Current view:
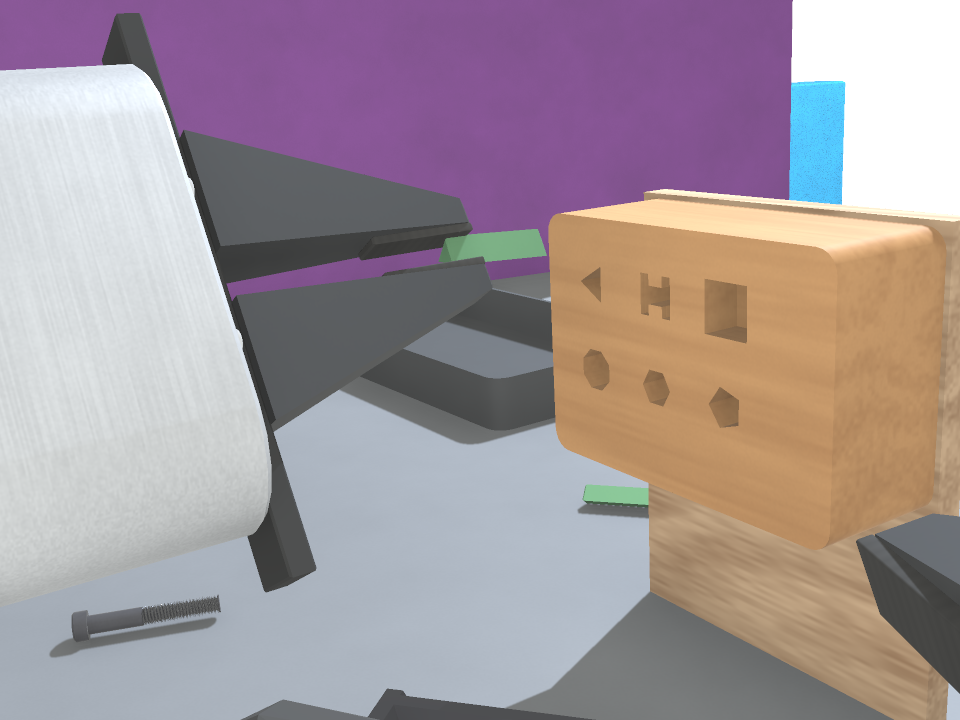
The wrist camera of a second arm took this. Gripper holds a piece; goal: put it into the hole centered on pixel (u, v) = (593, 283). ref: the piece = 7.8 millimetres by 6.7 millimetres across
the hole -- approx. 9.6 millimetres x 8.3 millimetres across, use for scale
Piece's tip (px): (539, 245)
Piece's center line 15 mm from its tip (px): (492, 250)
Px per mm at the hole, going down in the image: 3.8

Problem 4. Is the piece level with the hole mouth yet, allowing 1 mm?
No
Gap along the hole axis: 9.5 mm
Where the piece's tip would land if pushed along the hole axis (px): (567, 240)

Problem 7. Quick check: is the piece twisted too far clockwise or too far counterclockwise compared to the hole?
counterclockwise

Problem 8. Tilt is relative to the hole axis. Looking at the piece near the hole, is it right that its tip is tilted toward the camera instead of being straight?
No

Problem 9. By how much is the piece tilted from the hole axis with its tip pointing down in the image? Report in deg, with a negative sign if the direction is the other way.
3

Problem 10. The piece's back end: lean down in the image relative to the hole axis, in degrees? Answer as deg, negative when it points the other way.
-3

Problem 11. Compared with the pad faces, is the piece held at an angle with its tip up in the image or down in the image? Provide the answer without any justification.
Down

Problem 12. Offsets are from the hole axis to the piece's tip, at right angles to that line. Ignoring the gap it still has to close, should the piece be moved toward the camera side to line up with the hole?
Yes

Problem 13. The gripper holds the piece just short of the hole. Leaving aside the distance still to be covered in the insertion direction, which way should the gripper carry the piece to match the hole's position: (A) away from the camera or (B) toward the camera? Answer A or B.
B
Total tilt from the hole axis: 4 degrees
